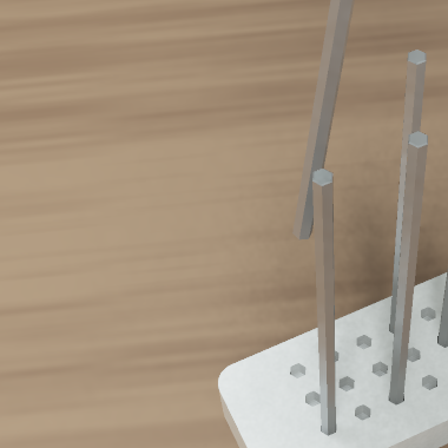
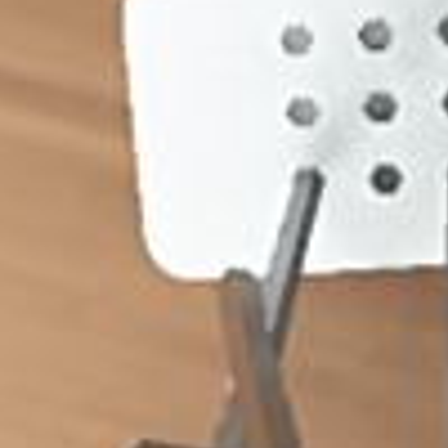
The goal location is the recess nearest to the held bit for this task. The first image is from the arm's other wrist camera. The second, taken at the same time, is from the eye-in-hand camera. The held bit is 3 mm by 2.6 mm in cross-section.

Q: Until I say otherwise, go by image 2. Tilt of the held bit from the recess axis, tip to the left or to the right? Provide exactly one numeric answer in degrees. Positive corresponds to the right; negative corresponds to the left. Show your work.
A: Tip at (237, 285)
20 mm back along its center line: (258, 379)
If it were straight, that would be at (201, 388)
The difference has a component of 56.8 px to the right
At about 17.83 px/mm, that's 56.8 / 17.83 = 3.2 mm
Its back end leans asin(3.2 / 20) = 9° that way, so its tip points to the left
Answer: -9

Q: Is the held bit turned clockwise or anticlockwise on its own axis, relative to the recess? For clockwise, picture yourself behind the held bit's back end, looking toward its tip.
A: clockwise

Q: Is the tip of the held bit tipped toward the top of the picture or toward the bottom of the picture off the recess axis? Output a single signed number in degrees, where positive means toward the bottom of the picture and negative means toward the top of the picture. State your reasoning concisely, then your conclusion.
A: Tip at (237, 285)
20 mm back along its center line: (258, 379)
If it were straight, that would be at (201, 388)
The difference has a component of 7.1 px toward the top of the picture
At about 16.83 px/mm, that's 7.1 / 16.83 = 0.4 mm
Its back end leans asin(0.4 / 20) = 1° that way, so its tip points toward the bottom of the picture
Answer: 1
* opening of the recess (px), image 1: (313, 398)
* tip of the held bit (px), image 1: (302, 233)
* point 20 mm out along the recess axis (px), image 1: (310, 346)
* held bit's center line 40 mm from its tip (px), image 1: (338, 27)
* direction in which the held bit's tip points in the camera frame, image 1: [-0.11, 0.63, 0.77]
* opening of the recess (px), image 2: (302, 112)
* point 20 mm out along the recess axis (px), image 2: (285, 163)
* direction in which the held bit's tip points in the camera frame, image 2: [-0.18, -0.24, 0.96]
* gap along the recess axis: 54.8 mm
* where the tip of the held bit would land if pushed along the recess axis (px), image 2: (297, 111)
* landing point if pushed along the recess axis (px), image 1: (310, 399)

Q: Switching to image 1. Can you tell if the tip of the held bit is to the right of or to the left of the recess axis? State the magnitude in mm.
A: left, 0.5 mm
